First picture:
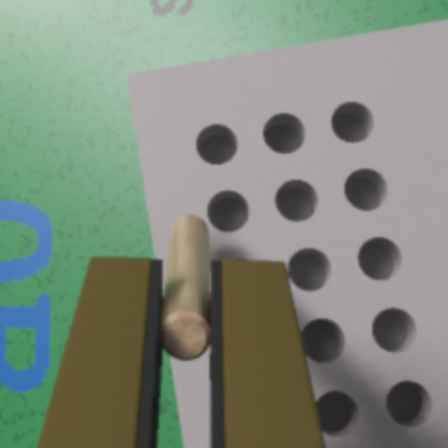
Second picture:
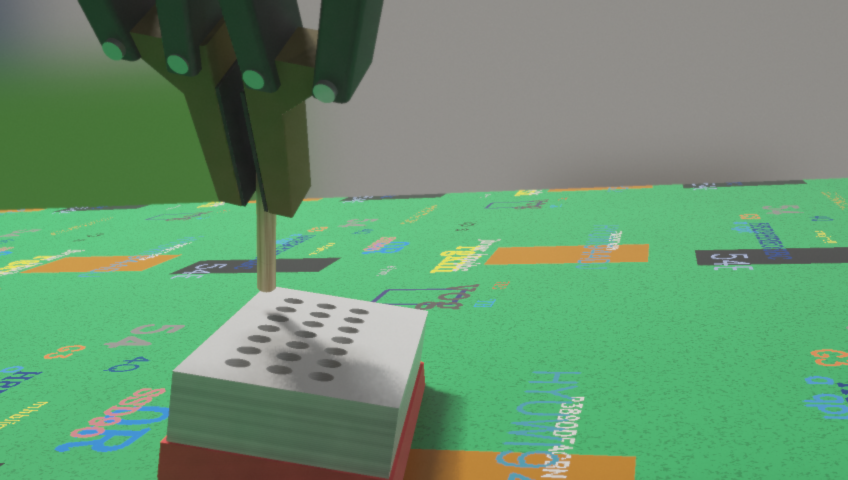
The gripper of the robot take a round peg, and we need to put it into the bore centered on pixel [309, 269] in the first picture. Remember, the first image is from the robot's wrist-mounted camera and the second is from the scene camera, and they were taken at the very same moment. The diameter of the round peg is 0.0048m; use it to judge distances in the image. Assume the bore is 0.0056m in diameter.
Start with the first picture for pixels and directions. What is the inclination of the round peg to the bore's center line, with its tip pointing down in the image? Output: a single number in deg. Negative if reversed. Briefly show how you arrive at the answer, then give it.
Tip at (190, 232)
30 mm back along its center line: (186, 308)
If it were straight, that would be at (175, 203)
The difference has a component of 103.7 px down in the image
At about 10.14 px/mm, that's 103.7 / 10.14 = 10.2 mm
Its back end leans asin(10.2 / 30) = 20° that way, so its tip points up in the image
Final answer: -20
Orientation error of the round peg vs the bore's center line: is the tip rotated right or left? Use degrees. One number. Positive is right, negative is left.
-2
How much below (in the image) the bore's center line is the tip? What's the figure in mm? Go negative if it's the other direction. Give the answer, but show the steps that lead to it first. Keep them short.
Tip at (190, 232), bore at (309, 269)
Gap along the axis ≈ 5.4 mm
Pushed straight in, it lands at (192, 236)
Its miss has a component of 34.2 px up in the image
Scale that way ≈ 7.78 px/mm
Offset = 34.2 / 7.78 = 4.4 mm
Final answer: -4.4
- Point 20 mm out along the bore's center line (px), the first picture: (319, 258)
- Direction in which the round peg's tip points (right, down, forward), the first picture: [0.09, -0.13, 0.99]
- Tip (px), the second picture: (266, 288)
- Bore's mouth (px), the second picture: (313, 324)
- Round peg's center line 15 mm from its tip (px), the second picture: (266, 238)
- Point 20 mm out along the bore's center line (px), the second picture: (322, 246)
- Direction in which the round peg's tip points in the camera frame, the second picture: [-0.08, 0.86, 0.51]
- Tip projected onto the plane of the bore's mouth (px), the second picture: (264, 308)
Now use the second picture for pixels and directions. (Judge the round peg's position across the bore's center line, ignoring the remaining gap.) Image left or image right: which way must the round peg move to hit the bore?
Image right
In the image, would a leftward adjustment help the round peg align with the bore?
No
